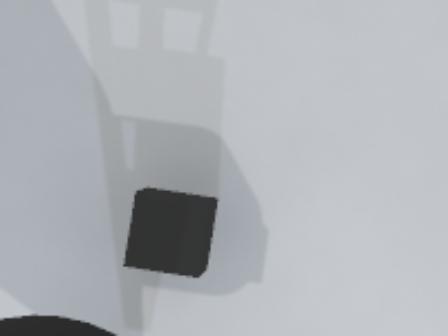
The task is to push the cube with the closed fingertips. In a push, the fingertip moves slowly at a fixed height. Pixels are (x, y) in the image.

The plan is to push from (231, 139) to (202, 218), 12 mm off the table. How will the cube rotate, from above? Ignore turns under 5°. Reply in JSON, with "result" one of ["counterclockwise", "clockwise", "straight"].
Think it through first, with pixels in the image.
In the image, it goes mostly down.
The center of mass is at (172, 231).
The push's line passes right of the center of mass.
Pushing down, right of the center of mass, turns it clockwise.
Answer: {"result": "clockwise"}
